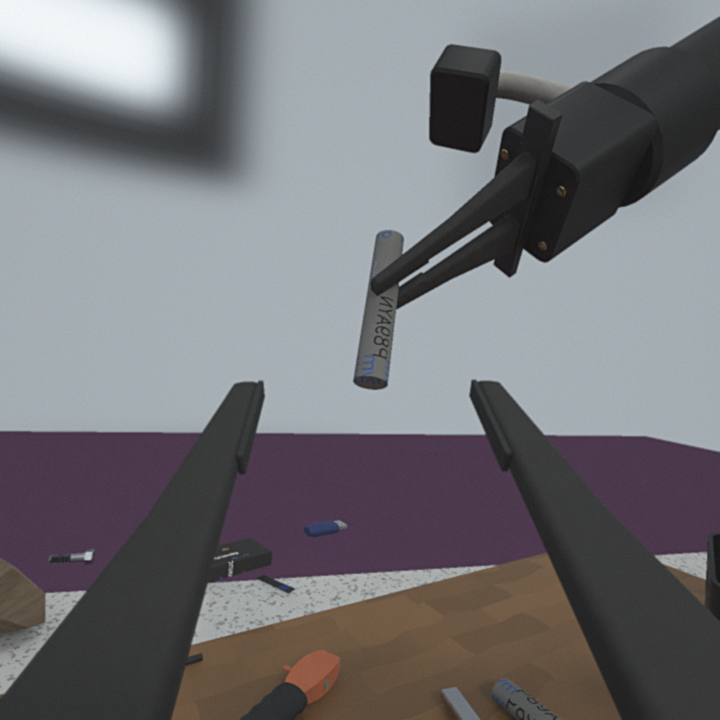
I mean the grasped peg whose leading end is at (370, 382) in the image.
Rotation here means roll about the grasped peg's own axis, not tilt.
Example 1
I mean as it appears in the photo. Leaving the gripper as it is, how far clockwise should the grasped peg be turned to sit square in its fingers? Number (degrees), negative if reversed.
-5
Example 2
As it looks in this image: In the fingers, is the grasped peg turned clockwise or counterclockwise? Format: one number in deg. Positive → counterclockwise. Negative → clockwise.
-5
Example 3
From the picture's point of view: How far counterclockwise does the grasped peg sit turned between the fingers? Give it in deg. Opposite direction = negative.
-5
